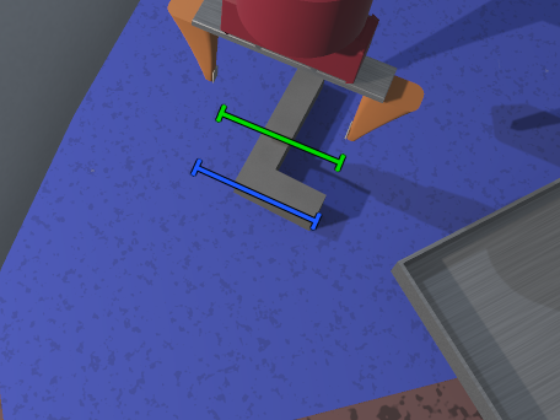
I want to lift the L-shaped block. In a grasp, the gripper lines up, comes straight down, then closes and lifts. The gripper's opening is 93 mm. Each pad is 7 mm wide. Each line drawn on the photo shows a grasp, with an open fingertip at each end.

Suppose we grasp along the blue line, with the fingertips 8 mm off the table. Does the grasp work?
No.
